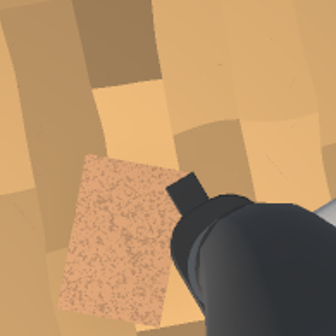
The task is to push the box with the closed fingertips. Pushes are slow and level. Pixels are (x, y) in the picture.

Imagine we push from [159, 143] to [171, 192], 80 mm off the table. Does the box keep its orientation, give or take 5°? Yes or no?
No
